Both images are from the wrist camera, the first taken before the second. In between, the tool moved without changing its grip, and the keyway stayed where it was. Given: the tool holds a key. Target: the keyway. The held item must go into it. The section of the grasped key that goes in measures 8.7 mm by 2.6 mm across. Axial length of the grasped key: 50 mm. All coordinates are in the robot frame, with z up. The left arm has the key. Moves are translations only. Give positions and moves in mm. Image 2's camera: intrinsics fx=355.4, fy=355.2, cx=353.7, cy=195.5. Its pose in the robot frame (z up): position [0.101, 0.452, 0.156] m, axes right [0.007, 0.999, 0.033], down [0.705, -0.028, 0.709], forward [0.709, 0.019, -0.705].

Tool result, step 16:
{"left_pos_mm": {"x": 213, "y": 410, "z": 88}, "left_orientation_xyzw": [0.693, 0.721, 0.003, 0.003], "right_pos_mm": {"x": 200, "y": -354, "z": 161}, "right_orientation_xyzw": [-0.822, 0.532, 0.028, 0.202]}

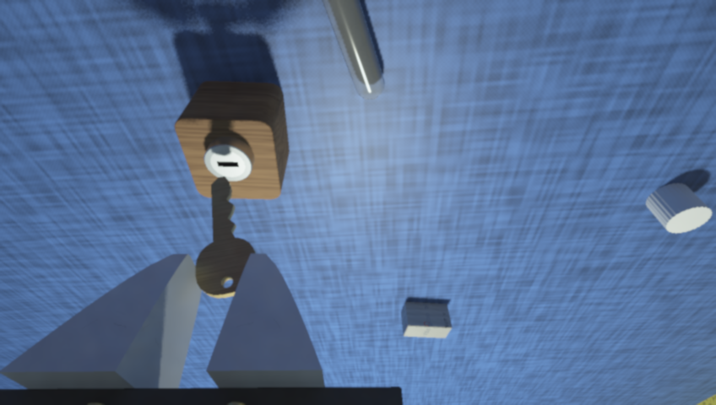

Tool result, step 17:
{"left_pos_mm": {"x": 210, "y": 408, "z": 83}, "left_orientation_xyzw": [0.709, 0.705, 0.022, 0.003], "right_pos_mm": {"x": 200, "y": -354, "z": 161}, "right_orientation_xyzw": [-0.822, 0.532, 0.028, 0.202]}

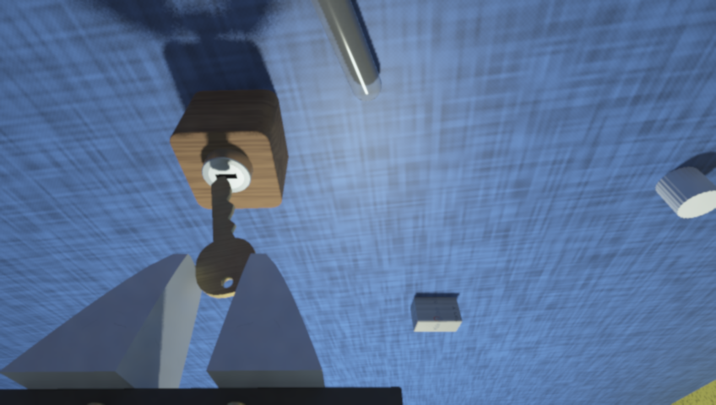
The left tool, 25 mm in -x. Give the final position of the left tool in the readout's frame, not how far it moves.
{"x": 185, "y": 408, "z": 83}
